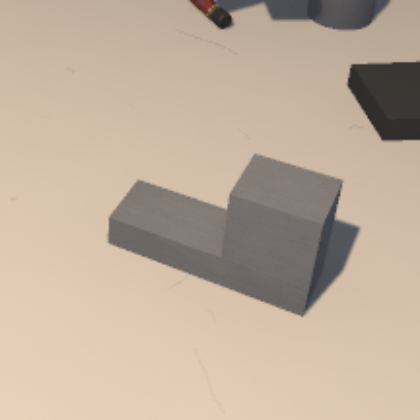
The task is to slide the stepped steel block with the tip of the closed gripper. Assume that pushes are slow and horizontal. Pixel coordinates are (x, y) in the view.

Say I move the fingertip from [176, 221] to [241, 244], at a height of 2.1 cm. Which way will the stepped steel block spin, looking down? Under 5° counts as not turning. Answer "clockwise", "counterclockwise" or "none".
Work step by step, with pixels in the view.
In the view, it goes mostly right.
The center of mass is at [245, 232]. Projected to the push's height, it's at [246, 224].
The push's line passes below the center of mass.
Pushing right, below the center of mass, turns it counterclockwise.
Answer: counterclockwise
